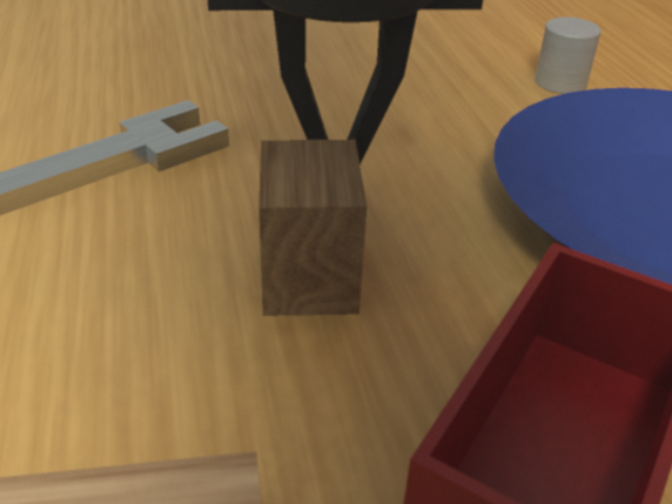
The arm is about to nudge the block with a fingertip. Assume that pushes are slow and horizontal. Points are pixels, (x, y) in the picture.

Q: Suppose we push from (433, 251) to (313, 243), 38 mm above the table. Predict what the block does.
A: It slides, and turns clockwise by about 40° (seen from above).
